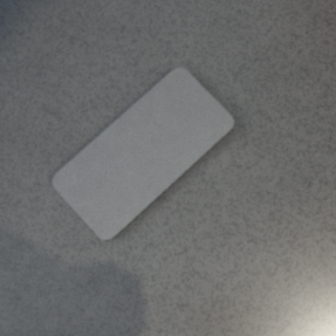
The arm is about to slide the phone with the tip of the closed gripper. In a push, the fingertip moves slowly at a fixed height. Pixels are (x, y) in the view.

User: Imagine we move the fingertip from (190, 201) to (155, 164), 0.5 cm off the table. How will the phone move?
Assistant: It slides along with almost no turn.
